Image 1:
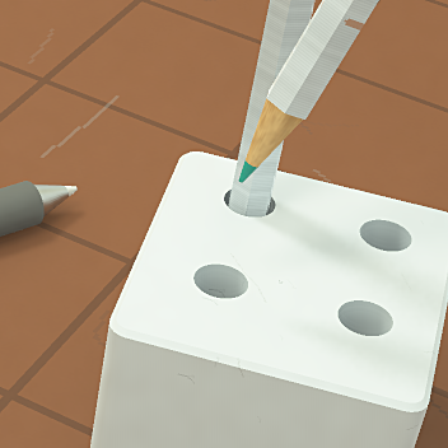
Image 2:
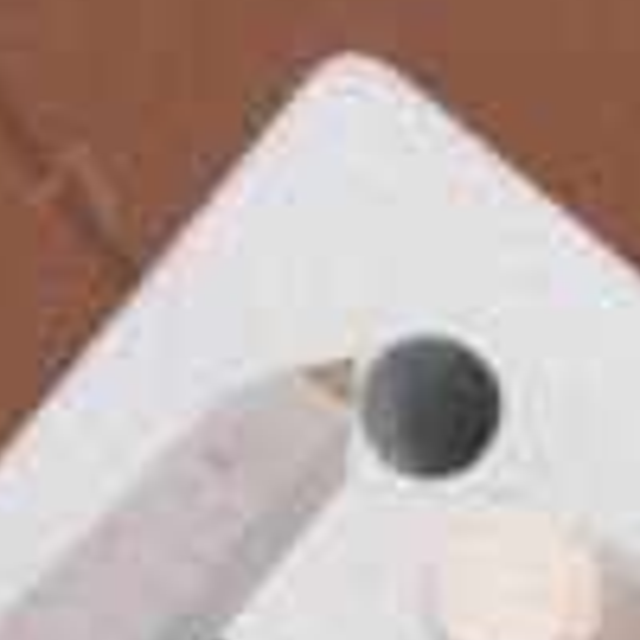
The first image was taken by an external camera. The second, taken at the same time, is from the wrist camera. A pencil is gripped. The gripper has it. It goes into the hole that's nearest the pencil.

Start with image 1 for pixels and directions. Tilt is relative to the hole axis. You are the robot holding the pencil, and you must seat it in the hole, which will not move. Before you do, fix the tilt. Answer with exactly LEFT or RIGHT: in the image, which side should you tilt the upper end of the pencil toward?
LEFT
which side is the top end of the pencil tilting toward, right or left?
right
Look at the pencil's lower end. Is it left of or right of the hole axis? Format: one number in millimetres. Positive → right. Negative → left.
-0.1
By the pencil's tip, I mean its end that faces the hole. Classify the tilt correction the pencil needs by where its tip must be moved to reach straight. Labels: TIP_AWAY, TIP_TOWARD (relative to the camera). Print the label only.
TIP_AWAY
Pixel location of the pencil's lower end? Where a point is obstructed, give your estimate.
(240, 181)
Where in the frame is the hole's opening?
(221, 281)
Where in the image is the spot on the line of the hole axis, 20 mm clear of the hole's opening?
(244, 169)
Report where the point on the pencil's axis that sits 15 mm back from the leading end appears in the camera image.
(294, 92)
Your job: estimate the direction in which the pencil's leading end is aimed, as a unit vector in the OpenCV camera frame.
[-0.43, 0.75, 0.50]
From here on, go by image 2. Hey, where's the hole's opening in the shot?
(429, 407)
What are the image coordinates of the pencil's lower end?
(350, 364)
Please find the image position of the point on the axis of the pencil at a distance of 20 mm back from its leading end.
(249, 476)
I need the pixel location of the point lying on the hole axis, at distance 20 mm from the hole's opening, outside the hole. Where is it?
(349, 368)
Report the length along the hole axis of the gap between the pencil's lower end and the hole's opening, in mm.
18.3
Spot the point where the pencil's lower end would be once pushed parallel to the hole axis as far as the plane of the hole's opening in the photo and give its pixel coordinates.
(423, 400)
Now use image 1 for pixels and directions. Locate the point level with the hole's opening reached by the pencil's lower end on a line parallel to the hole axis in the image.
(219, 282)
